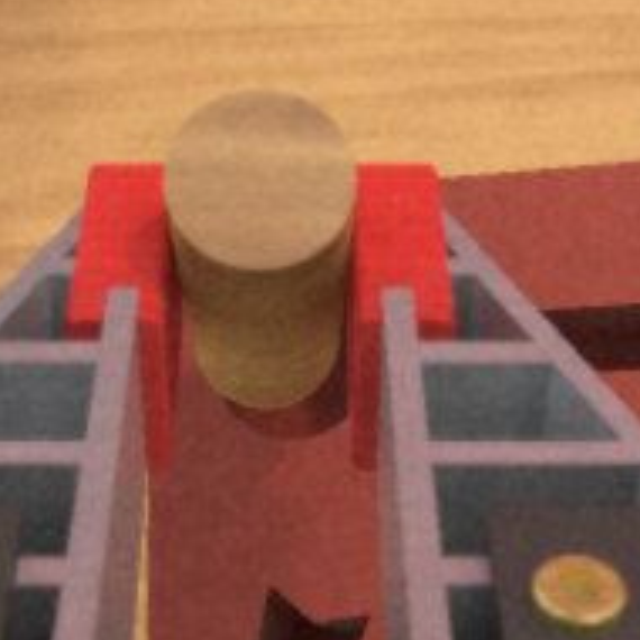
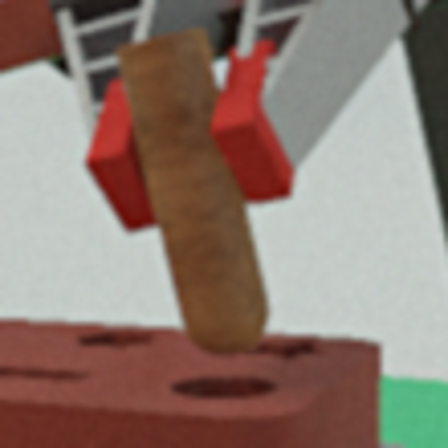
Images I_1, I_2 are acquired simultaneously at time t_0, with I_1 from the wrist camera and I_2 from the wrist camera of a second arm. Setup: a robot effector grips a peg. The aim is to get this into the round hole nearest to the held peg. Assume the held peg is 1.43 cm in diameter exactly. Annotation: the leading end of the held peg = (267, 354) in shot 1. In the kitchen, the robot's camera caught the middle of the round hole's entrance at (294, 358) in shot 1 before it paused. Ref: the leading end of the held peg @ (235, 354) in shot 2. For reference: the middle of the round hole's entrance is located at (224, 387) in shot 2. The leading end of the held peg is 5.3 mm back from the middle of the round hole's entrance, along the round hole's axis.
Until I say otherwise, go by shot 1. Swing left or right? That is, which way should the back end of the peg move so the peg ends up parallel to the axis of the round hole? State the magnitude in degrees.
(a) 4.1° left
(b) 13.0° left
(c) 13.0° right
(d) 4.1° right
b
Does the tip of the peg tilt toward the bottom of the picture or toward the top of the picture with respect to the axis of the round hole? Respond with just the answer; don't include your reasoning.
down
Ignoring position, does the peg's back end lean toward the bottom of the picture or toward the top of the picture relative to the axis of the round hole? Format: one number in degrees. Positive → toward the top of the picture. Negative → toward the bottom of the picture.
2.1
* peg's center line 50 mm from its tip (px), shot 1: (259, 179)
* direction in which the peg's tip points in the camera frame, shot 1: [0.00, 0.29, 0.96]
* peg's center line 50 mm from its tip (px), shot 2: (160, 42)
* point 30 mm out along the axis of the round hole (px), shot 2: (222, 196)
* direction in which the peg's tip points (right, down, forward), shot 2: [0.23, 0.96, 0.17]
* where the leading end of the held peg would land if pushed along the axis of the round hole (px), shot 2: (235, 387)
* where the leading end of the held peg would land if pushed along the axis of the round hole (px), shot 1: (279, 365)
